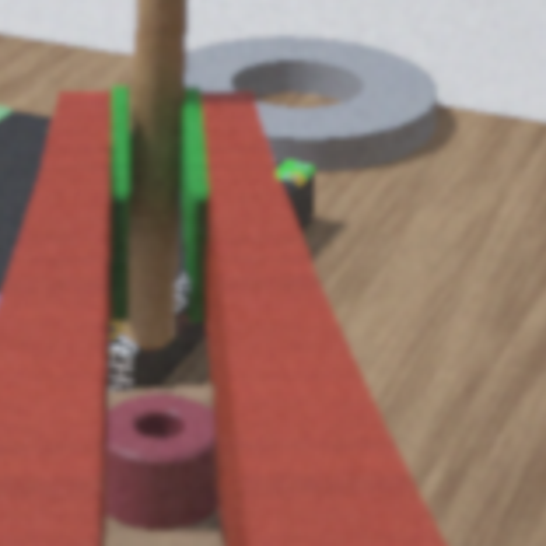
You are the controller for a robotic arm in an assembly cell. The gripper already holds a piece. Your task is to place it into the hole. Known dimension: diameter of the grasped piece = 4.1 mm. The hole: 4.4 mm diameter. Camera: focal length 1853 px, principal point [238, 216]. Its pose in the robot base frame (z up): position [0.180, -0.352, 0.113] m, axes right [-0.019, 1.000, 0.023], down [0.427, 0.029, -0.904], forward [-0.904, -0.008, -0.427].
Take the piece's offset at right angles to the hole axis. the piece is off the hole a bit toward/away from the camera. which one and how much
toward, 4.7 mm
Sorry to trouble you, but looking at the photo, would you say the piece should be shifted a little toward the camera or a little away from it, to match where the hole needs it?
away
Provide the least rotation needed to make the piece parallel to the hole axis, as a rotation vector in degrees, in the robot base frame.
[2, 1, 0]
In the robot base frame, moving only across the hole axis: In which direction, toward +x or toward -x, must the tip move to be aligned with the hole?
-x
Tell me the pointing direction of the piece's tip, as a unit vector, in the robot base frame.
[0.02, -0.03, -1.00]
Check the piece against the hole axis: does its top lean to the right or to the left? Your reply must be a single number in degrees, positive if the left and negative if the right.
-2
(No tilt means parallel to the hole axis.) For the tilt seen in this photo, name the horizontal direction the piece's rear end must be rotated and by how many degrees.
Left, 2°
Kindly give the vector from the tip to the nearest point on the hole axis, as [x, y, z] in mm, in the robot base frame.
[-4.8, 0.6, 0.0]
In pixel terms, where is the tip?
[149, 338]
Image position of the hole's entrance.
[159, 423]
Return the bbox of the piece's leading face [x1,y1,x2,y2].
[129, 329, 168, 348]
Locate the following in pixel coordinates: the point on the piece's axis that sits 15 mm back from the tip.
[155, 166]
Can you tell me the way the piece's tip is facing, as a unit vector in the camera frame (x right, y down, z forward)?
[-0.05, 0.91, 0.41]
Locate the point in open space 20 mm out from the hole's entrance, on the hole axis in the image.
[161, 211]
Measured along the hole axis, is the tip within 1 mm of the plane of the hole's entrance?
No
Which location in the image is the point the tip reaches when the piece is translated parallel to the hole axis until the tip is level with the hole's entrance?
[148, 453]
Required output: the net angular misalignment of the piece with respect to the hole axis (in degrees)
2°
